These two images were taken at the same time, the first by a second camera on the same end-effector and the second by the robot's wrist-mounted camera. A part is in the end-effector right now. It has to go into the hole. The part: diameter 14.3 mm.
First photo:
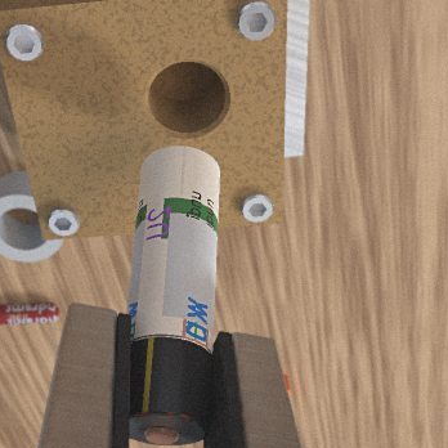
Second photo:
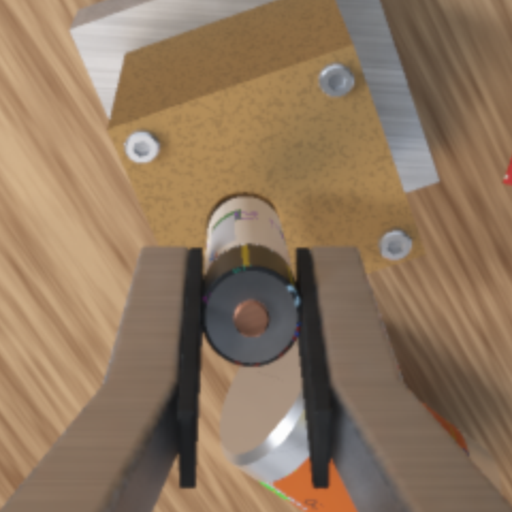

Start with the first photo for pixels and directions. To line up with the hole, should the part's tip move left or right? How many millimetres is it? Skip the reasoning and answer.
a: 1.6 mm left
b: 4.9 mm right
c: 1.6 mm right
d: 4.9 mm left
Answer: c
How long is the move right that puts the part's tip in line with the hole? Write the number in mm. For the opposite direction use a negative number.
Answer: 1.6
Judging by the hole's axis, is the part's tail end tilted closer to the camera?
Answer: no
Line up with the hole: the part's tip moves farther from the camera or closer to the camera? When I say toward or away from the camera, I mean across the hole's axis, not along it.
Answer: closer
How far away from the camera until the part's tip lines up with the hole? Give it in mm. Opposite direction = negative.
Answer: -6.6
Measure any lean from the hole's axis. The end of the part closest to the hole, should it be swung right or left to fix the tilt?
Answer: It should be swung left.
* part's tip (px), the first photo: (180, 170)
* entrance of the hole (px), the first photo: (186, 100)
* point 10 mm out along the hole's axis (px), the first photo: (188, 127)
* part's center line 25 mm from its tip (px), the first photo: (172, 288)
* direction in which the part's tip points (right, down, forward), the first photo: [0.08, -0.87, 0.48]
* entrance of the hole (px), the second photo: (245, 225)
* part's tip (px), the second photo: (245, 233)
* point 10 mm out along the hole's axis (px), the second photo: (246, 252)
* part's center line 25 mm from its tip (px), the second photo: (247, 268)
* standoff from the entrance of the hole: 13.9 mm
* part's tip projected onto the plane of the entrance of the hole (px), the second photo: (242, 197)
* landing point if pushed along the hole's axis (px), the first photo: (179, 131)
